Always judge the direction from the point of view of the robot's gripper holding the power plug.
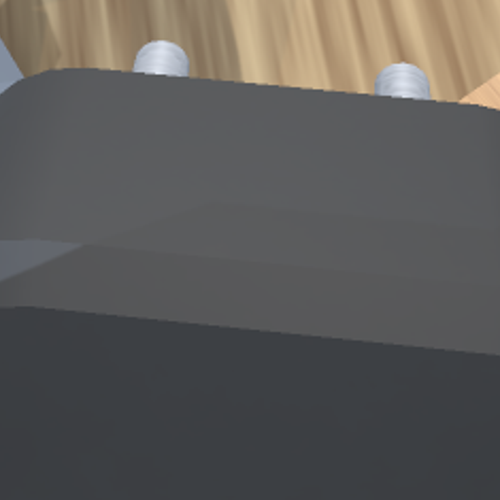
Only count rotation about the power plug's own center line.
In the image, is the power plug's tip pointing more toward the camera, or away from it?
away
